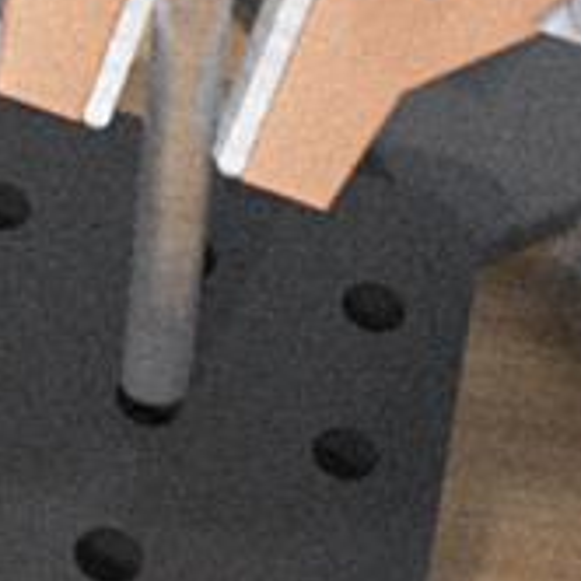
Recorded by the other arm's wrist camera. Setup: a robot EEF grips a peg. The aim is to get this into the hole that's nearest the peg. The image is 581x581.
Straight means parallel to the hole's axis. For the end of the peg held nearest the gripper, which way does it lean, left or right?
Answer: left

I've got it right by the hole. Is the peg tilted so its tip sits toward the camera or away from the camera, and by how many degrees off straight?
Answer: Tip toward the camera, 3°
